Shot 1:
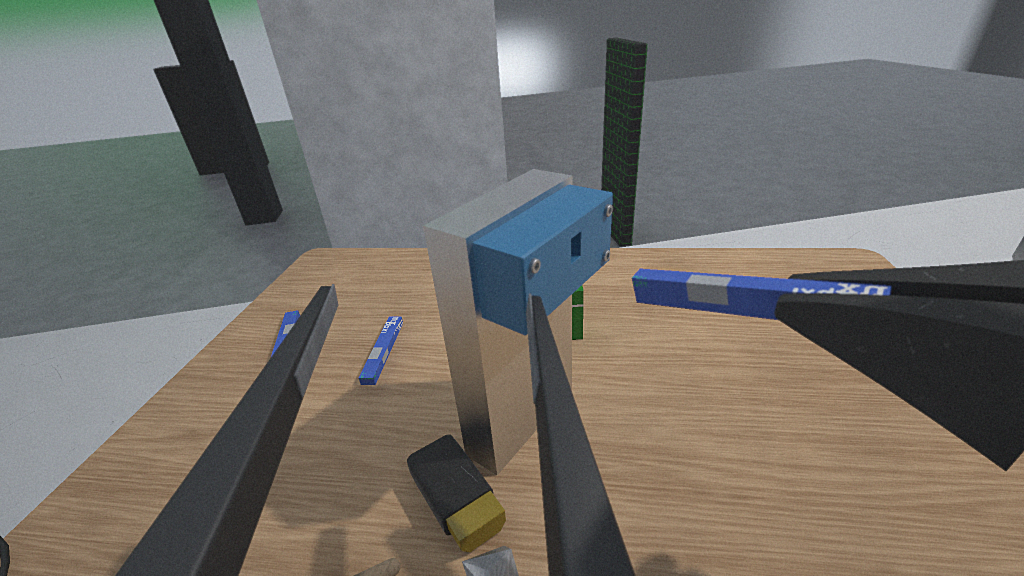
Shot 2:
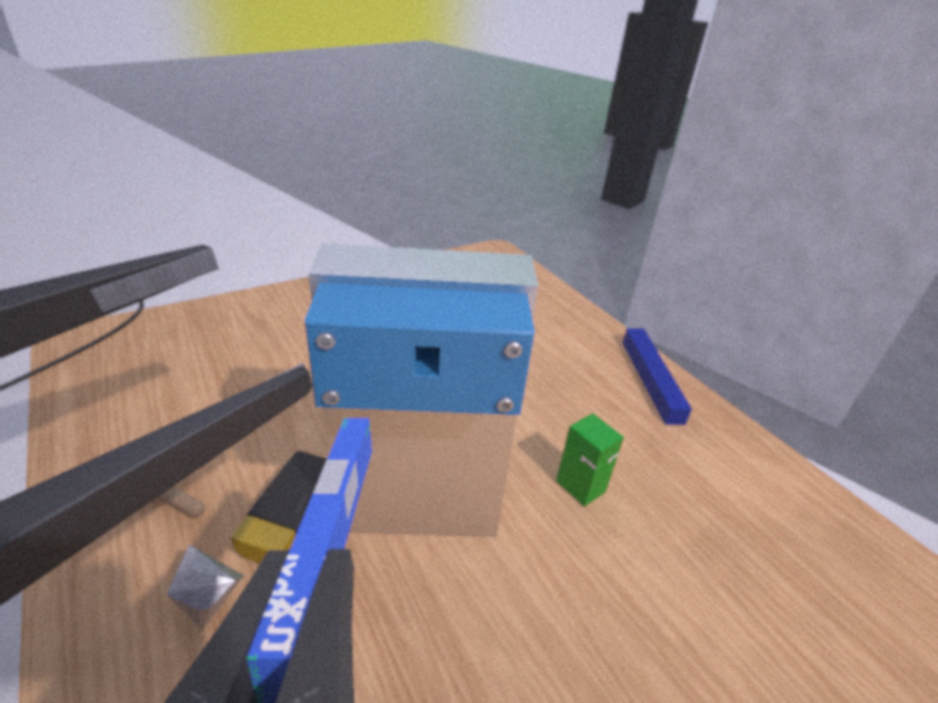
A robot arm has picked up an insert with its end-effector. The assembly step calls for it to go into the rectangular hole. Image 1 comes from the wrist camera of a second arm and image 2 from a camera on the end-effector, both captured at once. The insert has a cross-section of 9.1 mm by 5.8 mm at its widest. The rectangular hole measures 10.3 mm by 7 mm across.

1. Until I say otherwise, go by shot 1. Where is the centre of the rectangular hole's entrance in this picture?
[576, 248]

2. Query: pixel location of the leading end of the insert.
[638, 285]

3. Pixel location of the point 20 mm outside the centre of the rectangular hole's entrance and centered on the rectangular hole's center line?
[625, 261]

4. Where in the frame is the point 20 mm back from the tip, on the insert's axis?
[702, 291]

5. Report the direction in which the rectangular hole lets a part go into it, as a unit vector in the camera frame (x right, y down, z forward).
[-0.80, -0.28, 0.54]

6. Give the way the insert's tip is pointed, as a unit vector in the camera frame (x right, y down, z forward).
[-0.74, -0.09, 0.67]

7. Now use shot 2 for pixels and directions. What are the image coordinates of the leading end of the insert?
[358, 435]

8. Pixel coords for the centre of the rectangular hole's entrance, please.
[427, 361]

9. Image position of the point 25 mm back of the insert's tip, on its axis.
[334, 503]

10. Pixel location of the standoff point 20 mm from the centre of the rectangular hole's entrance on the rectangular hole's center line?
[423, 409]

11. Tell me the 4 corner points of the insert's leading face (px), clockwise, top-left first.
[344, 418], [369, 418], [372, 451], [347, 451]

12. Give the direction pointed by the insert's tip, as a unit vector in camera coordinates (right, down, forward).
[0.00, -0.39, 0.92]

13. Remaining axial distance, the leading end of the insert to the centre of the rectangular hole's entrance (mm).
31.2 mm

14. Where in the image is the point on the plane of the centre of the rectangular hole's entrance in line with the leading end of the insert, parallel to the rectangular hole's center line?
[374, 355]

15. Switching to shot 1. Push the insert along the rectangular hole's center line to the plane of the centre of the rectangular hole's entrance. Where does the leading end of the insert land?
[554, 261]

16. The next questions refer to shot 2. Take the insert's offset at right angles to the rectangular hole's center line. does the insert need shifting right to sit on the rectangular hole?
yes

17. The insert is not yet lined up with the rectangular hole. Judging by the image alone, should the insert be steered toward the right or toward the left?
Toward the right

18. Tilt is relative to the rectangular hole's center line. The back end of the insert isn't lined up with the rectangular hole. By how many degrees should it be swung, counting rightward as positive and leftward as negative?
+3°

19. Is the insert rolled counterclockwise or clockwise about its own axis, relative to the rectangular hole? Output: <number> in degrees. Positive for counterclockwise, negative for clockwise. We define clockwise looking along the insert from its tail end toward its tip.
4

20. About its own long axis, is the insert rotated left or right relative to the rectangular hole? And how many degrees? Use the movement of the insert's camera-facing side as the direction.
4° left

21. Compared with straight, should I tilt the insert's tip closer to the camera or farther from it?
Closer to the camera.
